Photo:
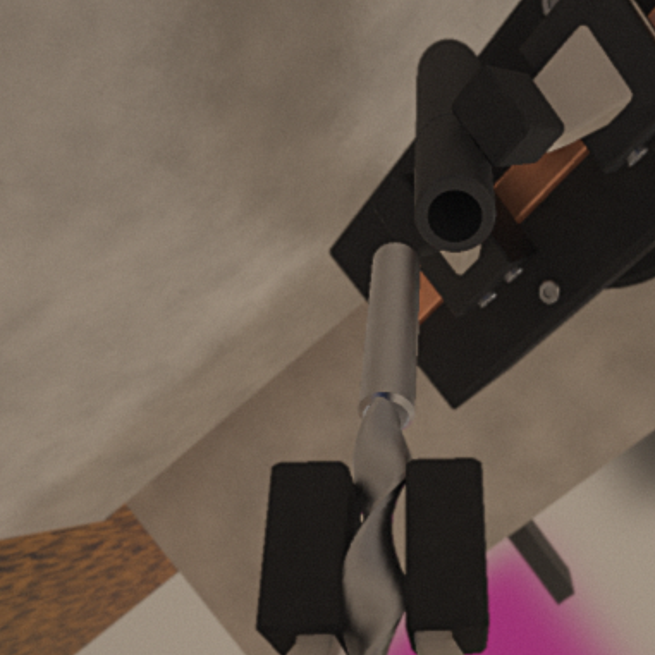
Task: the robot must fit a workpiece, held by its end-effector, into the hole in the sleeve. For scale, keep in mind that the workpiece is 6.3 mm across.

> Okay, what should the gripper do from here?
Shift the workpiece 7.9 mm right. Then push it straight in.
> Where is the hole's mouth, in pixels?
[454, 217]
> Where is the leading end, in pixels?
[397, 261]
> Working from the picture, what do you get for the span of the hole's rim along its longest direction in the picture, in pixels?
55 px
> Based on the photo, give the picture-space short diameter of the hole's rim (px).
52 px
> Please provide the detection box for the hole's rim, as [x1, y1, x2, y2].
[427, 189, 482, 242]
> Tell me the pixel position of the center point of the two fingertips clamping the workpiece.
[382, 483]
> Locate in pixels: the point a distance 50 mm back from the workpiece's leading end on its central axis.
[374, 588]
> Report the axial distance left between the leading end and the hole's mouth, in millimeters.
10.6 mm
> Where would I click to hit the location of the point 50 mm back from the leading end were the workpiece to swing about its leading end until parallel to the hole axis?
[384, 590]
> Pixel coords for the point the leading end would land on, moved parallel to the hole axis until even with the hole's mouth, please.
[399, 216]
